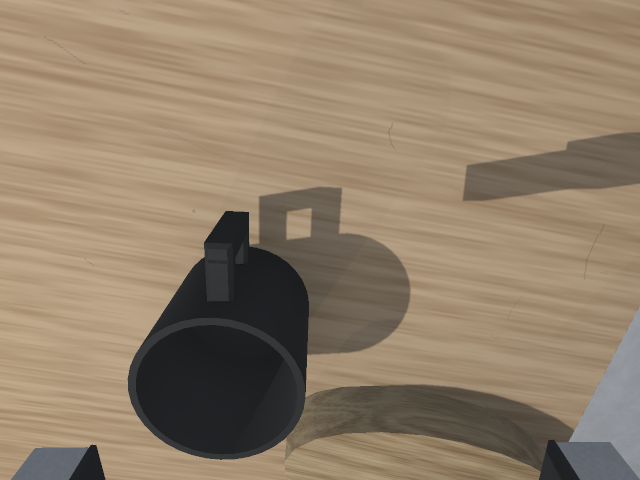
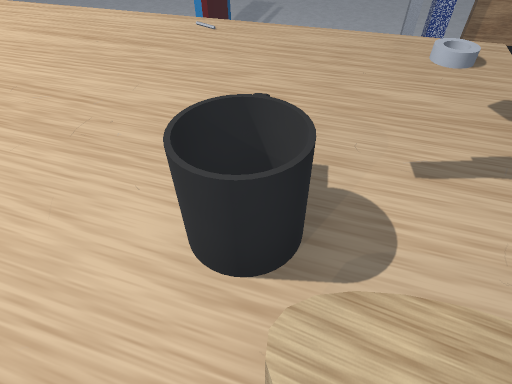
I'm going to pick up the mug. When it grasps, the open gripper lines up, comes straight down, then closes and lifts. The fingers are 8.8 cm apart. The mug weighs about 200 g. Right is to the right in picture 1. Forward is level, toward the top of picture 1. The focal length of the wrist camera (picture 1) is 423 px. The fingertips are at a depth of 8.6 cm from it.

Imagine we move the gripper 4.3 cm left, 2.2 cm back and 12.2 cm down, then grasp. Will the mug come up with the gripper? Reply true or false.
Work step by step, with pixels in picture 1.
Open fingertips: (142, 289) and (321, 287)
Their height above the table: 4.4 cm
Way in: clear.
The fingers overlap it by 3.4 cm from their tips.
Width at the pads: 5.5 cm
Once gripped, the pads press on it head-on.
Weight: about 200 g
Center of mass: (235, 326), 2.8 cm horizontally from the middle of where it's gripped
The pads can hold that.
Answer: true

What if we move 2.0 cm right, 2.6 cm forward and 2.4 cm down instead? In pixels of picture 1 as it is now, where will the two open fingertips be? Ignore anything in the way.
(218, 303) and (596, 299)

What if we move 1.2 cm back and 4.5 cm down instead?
(179, 377) and (462, 374)

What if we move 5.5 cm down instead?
(184, 327) and (457, 324)

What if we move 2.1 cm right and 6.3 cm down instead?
(252, 313) and (510, 311)

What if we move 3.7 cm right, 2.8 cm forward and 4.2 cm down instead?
(297, 264) and (621, 260)
